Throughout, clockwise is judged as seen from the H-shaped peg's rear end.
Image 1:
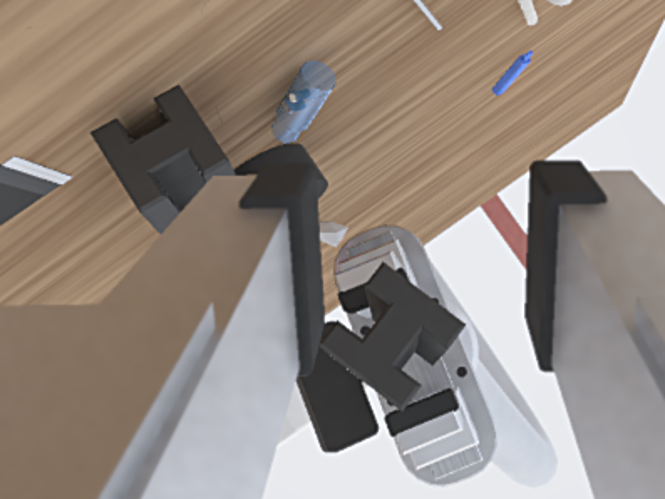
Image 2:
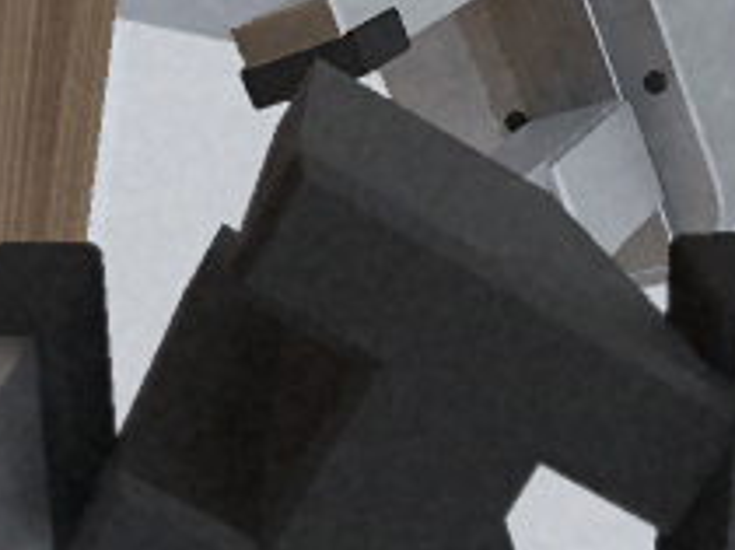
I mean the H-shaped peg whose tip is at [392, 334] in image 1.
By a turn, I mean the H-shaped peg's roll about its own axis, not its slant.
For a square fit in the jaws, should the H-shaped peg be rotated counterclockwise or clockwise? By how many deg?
counterclockwise, 31 deg
